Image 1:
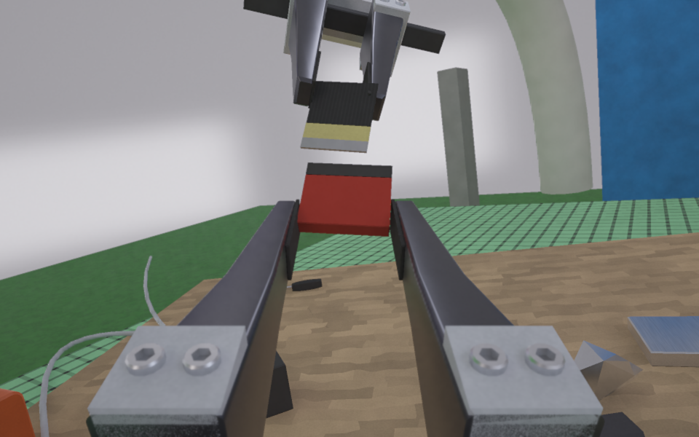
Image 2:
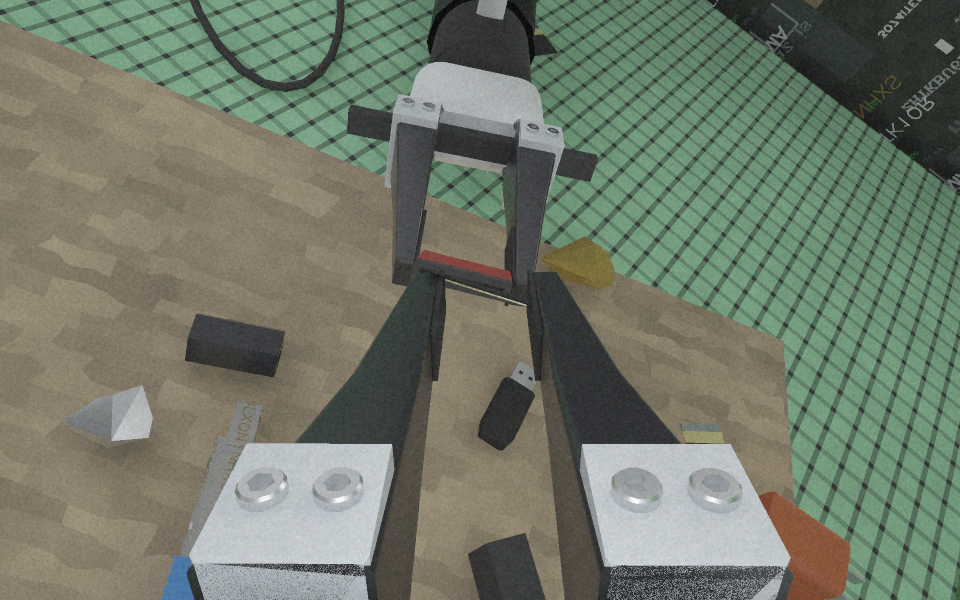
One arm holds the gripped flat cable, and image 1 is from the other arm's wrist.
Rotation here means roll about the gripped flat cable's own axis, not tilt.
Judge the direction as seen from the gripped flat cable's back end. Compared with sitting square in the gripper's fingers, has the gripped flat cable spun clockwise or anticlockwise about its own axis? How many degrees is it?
18.0° clockwise
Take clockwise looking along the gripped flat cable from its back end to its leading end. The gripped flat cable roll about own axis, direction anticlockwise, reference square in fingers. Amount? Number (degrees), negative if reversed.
-18.0
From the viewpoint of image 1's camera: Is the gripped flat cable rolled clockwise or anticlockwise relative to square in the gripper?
Anticlockwise
